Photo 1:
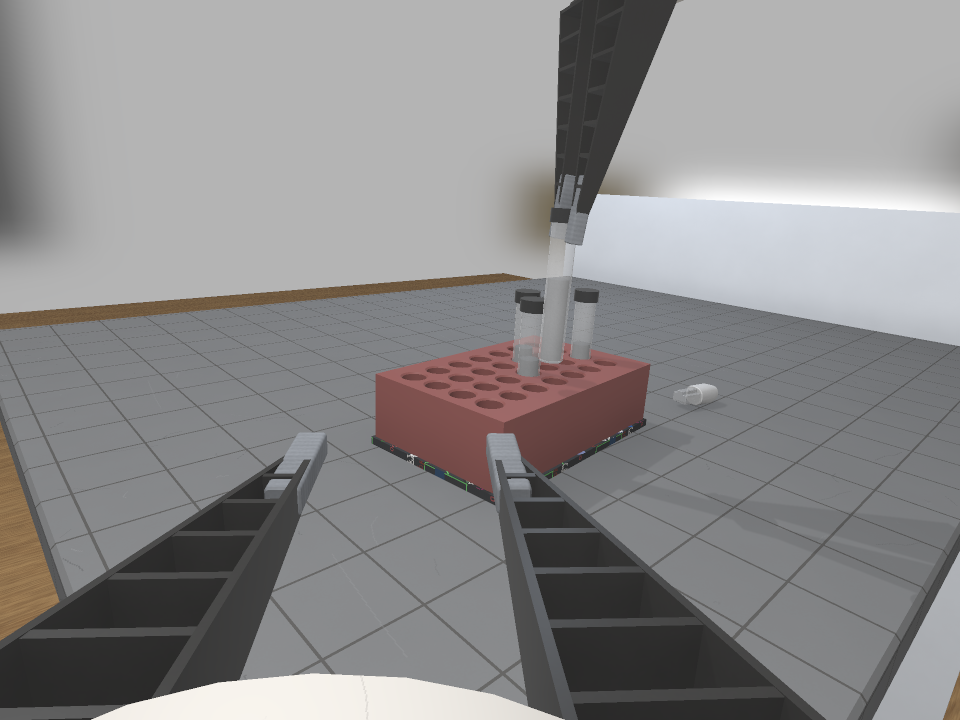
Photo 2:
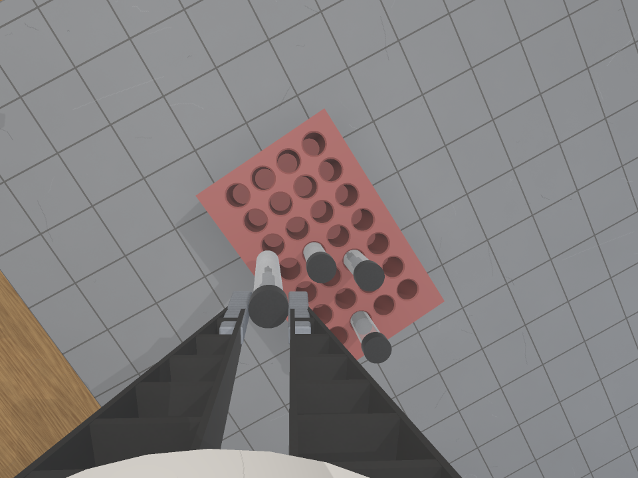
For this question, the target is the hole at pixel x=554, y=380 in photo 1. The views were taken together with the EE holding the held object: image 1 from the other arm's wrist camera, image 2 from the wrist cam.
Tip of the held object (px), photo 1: [550, 360]
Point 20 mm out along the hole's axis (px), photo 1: [557, 346]
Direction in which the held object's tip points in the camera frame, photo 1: [-0.07, 0.97, 0.24]
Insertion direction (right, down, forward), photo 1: [-0.05, 0.96, 0.28]
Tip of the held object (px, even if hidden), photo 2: [267, 260]
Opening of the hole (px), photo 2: [289, 269]
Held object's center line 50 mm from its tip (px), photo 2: [268, 286]
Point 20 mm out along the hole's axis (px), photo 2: [290, 277]
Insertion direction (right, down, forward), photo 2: [-0.10, -0.16, 0.98]
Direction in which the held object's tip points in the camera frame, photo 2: [-0.13, -0.19, 0.97]
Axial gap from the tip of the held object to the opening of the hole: 16 mm
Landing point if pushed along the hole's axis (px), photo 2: [268, 255]
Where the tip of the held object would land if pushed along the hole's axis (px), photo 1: [547, 388]
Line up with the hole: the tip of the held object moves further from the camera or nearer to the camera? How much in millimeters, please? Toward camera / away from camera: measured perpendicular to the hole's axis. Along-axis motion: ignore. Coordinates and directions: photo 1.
Further, 16 mm
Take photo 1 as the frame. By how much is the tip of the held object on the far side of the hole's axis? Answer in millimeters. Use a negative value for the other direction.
-16
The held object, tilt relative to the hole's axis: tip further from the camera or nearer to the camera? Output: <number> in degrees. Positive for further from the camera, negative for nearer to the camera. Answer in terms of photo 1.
-2
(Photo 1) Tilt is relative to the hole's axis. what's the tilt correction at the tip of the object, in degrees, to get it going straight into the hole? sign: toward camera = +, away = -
-2°
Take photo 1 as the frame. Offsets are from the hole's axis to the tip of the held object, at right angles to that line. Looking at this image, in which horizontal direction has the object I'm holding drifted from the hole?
To the left.
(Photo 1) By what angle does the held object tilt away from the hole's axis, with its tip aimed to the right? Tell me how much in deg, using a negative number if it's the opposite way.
-1
